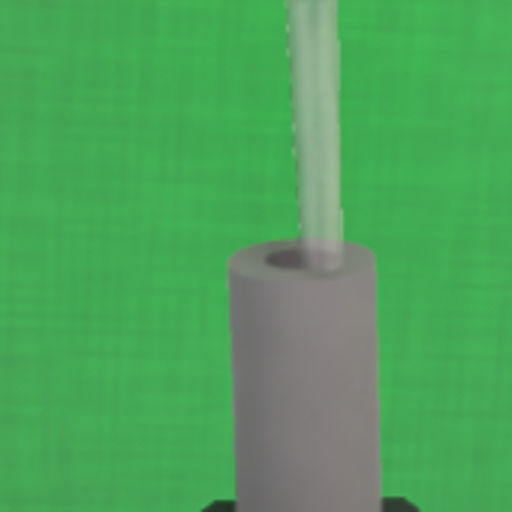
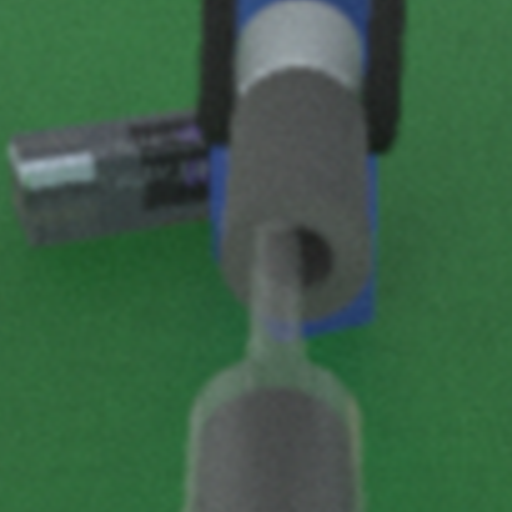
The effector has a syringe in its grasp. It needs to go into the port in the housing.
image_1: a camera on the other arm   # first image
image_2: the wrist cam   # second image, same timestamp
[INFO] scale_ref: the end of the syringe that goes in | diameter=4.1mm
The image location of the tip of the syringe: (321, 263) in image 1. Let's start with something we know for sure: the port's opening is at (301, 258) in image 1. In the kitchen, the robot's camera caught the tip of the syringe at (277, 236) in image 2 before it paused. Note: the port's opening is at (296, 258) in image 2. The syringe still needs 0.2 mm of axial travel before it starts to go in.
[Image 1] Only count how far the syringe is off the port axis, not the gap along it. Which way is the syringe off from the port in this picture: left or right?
right
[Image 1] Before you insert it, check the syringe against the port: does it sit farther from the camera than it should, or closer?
Closer
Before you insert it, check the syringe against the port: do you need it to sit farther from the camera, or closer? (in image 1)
Farther
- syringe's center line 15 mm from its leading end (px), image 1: (314, 78)
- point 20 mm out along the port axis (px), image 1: (294, 15)
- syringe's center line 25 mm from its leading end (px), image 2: (275, 433)
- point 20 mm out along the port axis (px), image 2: (294, 413)
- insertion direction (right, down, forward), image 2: [0.01, -0.40, 0.92]
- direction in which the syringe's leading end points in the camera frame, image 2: [0.00, -0.40, 0.92]
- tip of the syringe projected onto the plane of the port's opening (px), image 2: (277, 235)
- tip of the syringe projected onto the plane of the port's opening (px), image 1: (321, 266)
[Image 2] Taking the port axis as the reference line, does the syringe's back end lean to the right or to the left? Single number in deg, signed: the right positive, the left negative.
1
